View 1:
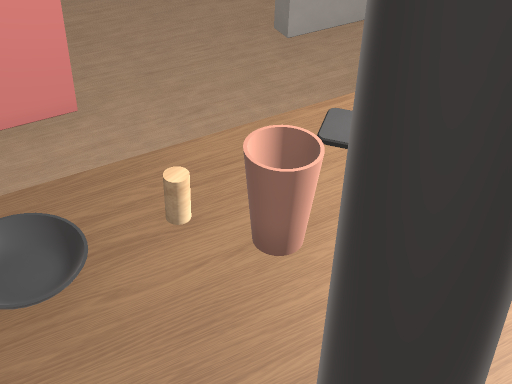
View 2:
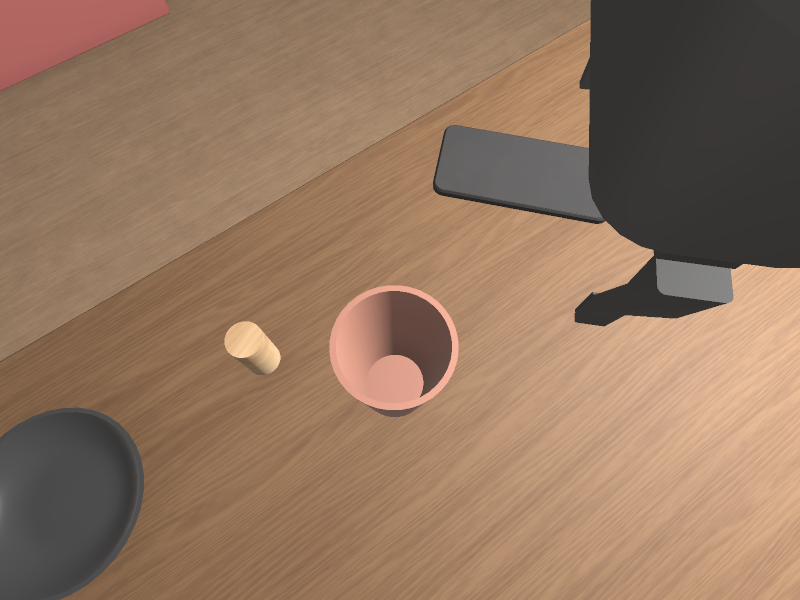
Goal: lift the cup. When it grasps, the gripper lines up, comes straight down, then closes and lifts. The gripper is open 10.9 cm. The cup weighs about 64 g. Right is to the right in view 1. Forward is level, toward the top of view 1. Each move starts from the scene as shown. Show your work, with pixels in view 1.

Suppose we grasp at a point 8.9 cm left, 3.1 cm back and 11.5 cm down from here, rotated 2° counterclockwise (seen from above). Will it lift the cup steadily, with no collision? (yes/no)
Open fingertips: (266, 215) and (289, 143)
Their height above the table: 6.8 cm
Way in: clear.
The fingers overlap it by 3.6 cm from their tips.
Width at the pads: 6.5 cm
Once gripped, the pads press on it about 5° from head-on.
Weight: about 64 g
Center of mass: (280, 196), 0.4 cm horizontally from the middle of where it's gripped
The pads can hold that.
Answer: yes

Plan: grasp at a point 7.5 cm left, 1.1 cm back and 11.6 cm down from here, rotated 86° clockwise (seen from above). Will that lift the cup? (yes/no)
Open fingertips: (235, 156) and (354, 172)
Their height above the table: 6.8 cm
Way in: clear.
The fingers overlap it by 3.7 cm from their tips.
They only catch its edge, so the first finger pushes it aside.
Answer: no

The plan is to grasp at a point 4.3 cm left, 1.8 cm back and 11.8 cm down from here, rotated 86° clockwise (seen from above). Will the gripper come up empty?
Open fingertips: (270, 163) and (390, 179)
Their height above the table: 6.6 cm
Way in: a finger hits the cup at (272, 125).
Answer: Yes.

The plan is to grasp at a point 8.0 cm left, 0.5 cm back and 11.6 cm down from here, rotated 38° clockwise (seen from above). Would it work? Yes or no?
Open fingertips: (240, 182) and (330, 141)
Their height above the table: 6.8 cm
Way in: a finger hits the cup at (244, 150).
Answer: No

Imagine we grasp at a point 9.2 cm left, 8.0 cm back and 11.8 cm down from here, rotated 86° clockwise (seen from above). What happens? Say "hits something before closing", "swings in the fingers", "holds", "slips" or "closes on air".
Open fingertips: (212, 206) and (341, 224)
Their height above the table: 6.6 cm
Way in: clear.
Between the pads: nothing. They close 0.4 cm to the side of it.
Answer: closes on air
